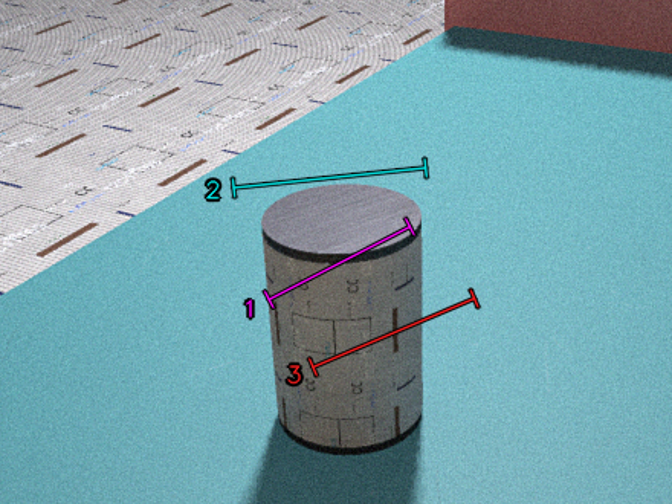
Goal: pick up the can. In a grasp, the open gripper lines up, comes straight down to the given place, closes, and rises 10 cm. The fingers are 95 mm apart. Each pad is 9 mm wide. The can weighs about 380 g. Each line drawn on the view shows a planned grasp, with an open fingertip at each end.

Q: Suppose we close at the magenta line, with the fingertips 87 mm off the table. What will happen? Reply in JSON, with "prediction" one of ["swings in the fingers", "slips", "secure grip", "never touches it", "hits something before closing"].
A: {"prediction": "secure grip"}
